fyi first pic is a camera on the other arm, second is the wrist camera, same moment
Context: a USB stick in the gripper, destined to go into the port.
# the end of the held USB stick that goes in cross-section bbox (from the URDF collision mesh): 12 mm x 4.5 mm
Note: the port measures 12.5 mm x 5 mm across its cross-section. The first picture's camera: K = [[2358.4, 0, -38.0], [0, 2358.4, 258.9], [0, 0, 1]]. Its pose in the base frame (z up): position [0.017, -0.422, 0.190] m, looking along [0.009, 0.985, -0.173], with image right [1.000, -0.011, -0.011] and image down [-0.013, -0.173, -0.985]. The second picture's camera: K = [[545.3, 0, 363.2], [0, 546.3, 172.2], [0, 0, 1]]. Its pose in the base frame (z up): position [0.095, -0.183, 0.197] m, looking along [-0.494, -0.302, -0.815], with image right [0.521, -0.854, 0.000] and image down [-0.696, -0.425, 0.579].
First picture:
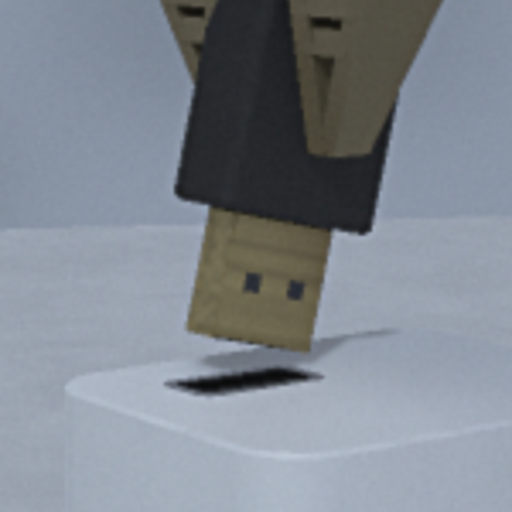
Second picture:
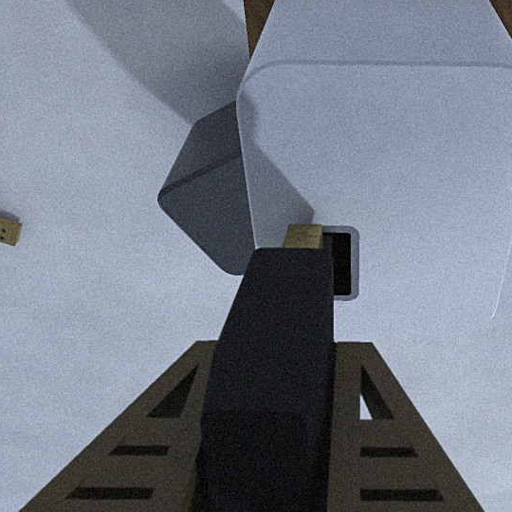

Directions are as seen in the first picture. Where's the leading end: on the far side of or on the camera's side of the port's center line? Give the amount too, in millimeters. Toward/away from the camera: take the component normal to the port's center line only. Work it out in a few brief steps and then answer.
The first picture: leading end at (247,342), port at (244,380)
The second picture: leading end at (306,262), port at (333,265)
Let g be the gap along the axis, d the offset away from the first picture's camera, and s the offset to the right in the first picture
s ≈ 0.3 mm
In the first picture it looks 3.6 mm out along the axis: 0.97 g + 0.22 d = 3.6
In the second picture it looks -3.7 mm across the axis (right is positive): -0.82 d + 0.57 s = -3.7
Solving: g = 2.6 mm, d = 4.7 mm
Answer: Far side, 4.7 mm
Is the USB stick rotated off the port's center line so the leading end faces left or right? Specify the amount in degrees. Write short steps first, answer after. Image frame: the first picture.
Leading end at (247,342)
20 mm back along its center line: (288,134)
If it were straight, that would be at (249,132)
The difference has a component of 39.3 px right
At about 10.78 px/mm, that's 39.3 / 10.78 = 3.6 mm
Its back end leans asin(3.6 / 20) = 10° that way, so its leading end points left
Answer: Left, 10°
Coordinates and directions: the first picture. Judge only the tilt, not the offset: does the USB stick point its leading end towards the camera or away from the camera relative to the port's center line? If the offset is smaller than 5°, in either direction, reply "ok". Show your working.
If it were straight, the USB stick would be seen about 78° from end-on
It's seen about 87° from end-on
Its back end leans 87 - 78 = 9° away from the camera, so its leading end points towards the camera
Answer: Towards
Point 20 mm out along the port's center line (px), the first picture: (246,166)
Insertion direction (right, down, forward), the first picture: [0.01, 0.98, 0.17]
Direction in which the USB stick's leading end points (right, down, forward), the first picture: [-0.19, 0.98, 0.03]
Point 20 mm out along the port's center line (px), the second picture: (325,392)
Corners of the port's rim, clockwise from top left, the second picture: (314,232), (351,232), (351,295), (317,295)
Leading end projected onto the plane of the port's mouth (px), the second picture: (308,249)
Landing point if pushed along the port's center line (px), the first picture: (247,369)
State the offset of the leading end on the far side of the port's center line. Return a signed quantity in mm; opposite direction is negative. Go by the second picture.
-2.7
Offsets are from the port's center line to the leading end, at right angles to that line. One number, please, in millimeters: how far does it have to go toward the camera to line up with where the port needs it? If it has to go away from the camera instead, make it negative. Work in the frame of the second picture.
-2.7 mm
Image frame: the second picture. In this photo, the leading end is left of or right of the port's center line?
Left
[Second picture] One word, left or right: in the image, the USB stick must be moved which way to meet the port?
right
